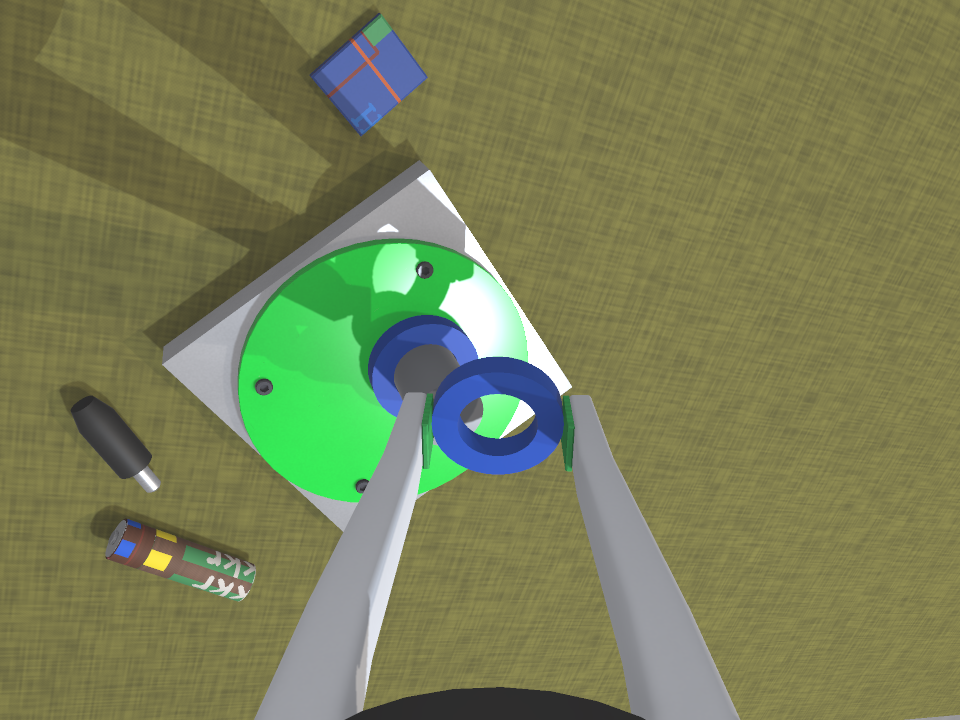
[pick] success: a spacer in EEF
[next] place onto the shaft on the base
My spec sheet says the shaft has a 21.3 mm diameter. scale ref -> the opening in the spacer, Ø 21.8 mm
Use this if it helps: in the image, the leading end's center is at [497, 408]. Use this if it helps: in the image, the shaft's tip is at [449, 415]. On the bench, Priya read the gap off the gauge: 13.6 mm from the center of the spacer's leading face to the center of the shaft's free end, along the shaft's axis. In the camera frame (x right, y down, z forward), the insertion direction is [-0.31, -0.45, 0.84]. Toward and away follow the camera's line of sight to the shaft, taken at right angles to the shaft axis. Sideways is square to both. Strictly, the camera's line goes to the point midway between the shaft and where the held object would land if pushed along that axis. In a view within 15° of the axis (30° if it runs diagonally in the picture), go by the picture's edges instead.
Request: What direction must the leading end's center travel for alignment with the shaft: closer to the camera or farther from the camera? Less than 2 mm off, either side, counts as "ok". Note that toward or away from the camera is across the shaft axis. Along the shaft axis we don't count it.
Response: Farther
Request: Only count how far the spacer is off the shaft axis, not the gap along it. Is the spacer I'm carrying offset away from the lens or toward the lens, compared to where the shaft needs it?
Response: It's offset toward the lens.
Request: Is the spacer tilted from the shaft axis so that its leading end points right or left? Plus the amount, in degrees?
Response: 20° right
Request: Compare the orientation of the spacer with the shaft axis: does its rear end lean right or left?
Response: Left
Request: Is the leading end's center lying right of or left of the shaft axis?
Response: Right
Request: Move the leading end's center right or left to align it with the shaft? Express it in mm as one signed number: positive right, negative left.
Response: -13
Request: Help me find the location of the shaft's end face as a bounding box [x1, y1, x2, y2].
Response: [414, 383, 483, 445]
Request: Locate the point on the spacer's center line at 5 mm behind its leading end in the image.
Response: [497, 420]
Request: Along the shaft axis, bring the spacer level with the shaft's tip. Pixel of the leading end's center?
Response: [482, 385]
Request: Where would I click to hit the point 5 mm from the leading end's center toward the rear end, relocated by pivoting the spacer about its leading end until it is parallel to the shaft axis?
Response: [503, 417]
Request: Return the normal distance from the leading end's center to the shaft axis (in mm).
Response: 13
